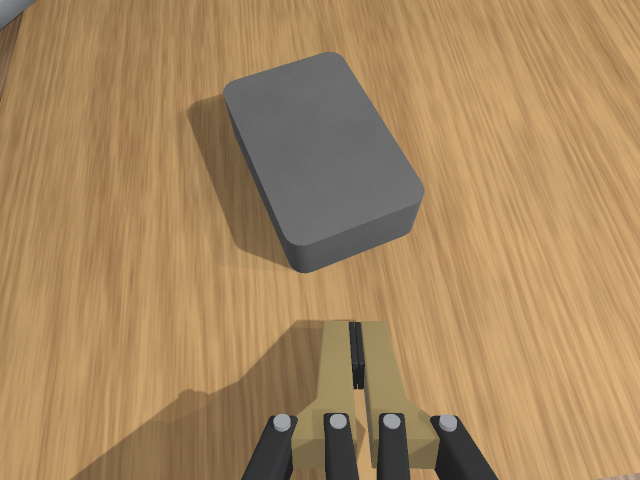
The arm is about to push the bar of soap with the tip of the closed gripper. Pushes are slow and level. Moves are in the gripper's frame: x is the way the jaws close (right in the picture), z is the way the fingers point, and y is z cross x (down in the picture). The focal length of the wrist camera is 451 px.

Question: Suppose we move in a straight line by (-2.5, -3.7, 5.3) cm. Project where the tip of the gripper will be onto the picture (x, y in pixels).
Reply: (290, 186)

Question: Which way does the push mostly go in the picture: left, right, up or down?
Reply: up

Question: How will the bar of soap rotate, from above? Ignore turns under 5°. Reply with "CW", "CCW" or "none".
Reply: CW
